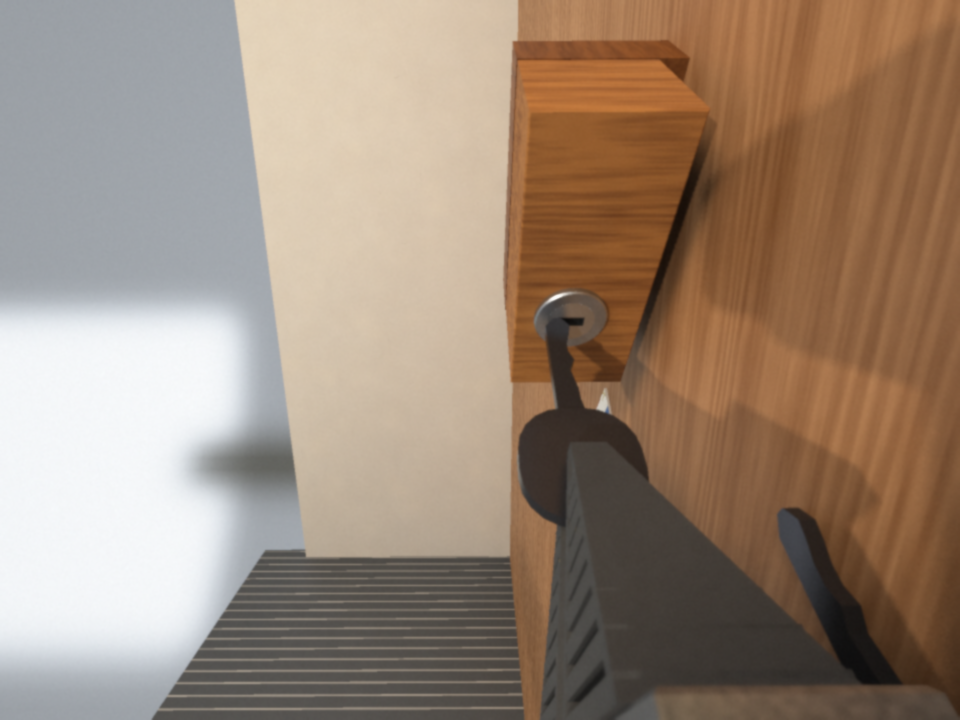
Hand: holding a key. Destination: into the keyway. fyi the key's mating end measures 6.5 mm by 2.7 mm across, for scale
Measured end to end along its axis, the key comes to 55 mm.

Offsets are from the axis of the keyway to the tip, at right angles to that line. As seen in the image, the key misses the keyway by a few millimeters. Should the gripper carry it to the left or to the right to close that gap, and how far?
To the right, 3.8 mm
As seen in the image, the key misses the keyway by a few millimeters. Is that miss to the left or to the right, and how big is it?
To the left, 3.8 mm
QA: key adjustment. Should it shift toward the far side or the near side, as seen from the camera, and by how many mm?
Far side, 1.2 mm
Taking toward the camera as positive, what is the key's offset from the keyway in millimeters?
1.2 mm
